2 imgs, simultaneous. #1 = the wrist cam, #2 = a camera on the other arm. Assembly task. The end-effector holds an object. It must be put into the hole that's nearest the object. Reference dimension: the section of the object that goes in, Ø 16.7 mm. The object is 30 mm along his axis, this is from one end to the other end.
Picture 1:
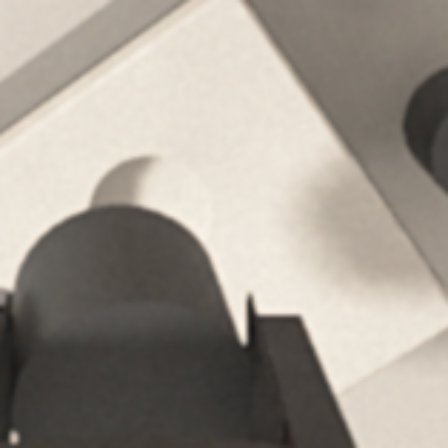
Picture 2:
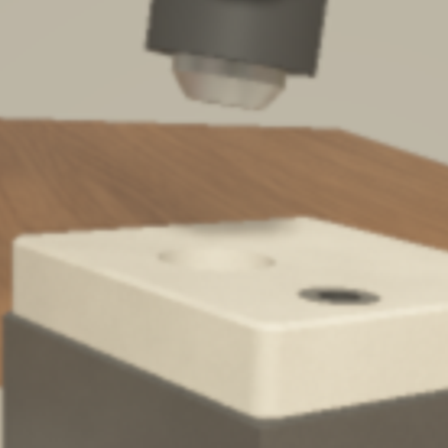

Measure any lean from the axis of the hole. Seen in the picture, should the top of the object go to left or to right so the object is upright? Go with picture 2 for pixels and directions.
left
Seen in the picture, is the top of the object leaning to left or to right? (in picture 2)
right
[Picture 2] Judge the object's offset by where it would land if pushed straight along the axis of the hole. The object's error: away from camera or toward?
Toward the camera.
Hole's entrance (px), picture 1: (149, 214)
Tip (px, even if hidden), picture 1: (112, 276)
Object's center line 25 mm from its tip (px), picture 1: (131, 385)
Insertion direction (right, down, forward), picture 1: [0.00, -0.29, 0.96]
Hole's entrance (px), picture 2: (216, 259)
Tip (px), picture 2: (224, 104)
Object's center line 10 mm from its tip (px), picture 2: (234, 34)
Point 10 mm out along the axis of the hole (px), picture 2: (219, 194)
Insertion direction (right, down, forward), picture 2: [-0.06, 0.96, 0.27]
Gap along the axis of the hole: 23.8 mm
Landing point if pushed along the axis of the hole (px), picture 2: (217, 265)
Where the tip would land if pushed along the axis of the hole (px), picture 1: (114, 215)
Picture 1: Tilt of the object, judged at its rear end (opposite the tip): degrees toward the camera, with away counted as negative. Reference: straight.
-6°
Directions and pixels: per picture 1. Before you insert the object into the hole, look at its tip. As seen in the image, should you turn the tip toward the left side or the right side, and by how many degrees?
The right side, 6 degrees
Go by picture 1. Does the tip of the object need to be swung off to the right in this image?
Yes.
